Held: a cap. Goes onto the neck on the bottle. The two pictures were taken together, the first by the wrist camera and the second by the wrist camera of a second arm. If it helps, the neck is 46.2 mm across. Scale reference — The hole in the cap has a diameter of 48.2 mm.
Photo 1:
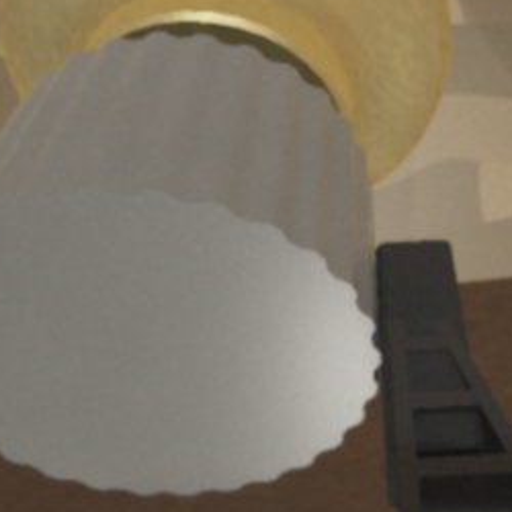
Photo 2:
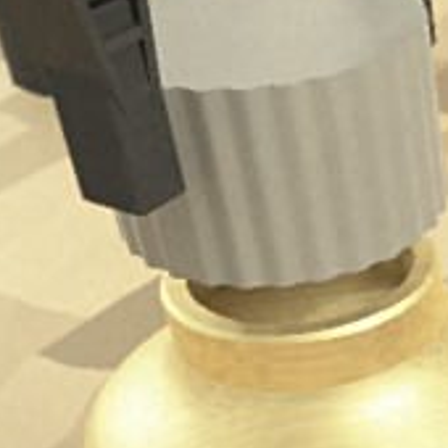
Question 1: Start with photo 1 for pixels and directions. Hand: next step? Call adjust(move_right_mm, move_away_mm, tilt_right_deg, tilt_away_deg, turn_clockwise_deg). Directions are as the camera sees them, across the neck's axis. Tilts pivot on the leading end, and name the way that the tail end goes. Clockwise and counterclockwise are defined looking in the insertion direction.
adjust(0.5, -0.2, 0, 0, 0)
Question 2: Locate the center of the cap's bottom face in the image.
(193, 193)
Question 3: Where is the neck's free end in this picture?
(208, 147)
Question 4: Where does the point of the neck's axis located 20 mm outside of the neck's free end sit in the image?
(186, 232)
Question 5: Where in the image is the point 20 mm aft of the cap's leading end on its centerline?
(166, 294)
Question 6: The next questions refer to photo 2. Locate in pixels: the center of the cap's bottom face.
(287, 206)
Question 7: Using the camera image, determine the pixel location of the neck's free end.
(301, 265)
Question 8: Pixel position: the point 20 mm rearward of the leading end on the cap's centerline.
(265, 90)
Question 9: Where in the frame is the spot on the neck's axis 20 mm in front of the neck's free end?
(280, 156)
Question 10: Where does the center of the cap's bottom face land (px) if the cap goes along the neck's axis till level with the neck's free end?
(299, 266)
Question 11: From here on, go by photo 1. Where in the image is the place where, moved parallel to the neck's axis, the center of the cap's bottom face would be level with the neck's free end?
(204, 147)
